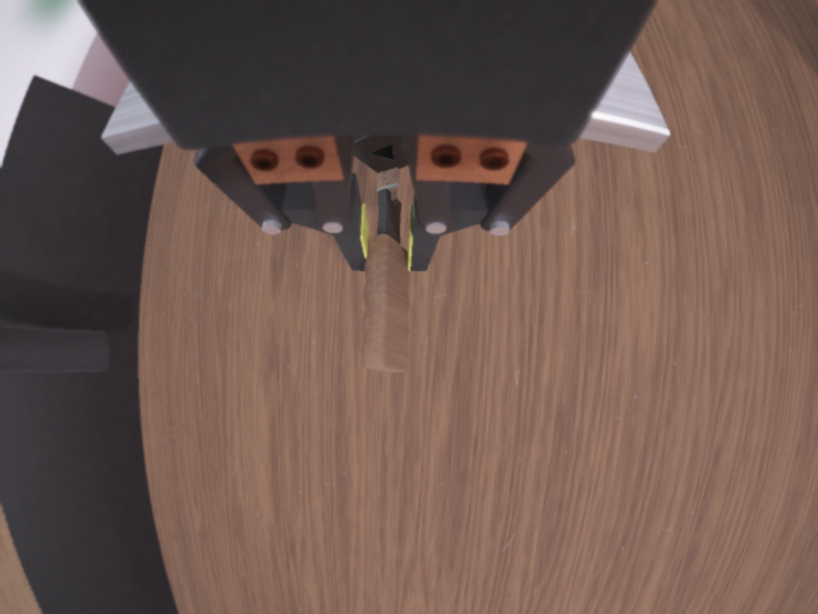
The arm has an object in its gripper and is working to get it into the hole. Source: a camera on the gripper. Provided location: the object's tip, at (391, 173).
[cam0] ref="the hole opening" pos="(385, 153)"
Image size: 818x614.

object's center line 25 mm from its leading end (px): (389, 238)
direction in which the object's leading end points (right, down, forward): [0.01, -0.97, 0.26]
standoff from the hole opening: 11.5 mm
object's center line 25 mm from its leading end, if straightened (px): (389, 238)
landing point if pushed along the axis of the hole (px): (392, 147)
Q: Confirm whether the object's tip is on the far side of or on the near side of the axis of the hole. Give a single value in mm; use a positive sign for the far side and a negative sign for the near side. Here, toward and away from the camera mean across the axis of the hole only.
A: -3.3
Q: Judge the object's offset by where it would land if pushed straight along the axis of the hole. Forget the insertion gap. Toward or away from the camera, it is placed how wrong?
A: Too much toward the camera
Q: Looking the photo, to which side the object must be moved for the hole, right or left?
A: Left
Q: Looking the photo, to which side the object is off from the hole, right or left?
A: Right
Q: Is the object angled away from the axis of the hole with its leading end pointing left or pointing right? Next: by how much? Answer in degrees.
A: 0 degrees
